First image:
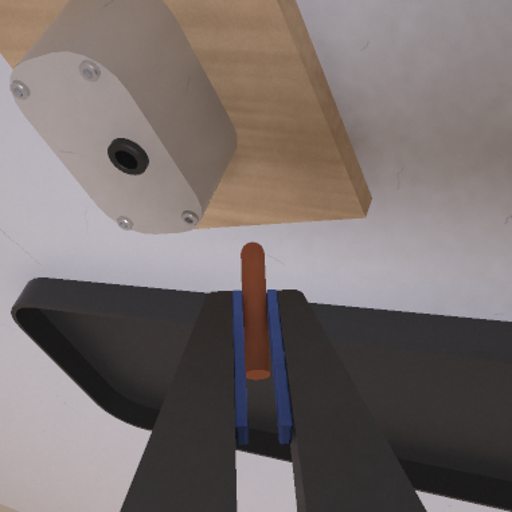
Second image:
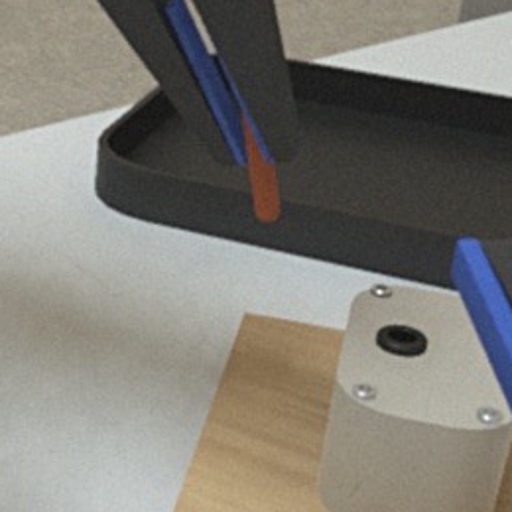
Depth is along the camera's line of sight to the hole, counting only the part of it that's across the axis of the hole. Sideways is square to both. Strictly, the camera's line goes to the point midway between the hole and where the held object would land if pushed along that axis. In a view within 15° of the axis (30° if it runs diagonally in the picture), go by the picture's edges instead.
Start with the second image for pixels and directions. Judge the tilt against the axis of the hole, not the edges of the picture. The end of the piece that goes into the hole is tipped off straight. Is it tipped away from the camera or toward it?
toward
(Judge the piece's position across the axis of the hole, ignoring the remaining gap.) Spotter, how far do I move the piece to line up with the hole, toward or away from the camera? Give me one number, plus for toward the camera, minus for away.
+18.5 mm
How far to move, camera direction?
18.5 mm toward the camera.
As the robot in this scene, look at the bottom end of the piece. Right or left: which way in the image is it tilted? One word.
right
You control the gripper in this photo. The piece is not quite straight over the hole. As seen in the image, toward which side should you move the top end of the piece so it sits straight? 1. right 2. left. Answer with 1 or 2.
1
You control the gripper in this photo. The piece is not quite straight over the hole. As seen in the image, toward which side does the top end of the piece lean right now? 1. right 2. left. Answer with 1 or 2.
2
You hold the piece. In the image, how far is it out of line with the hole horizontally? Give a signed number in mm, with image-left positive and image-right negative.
+29.4 mm
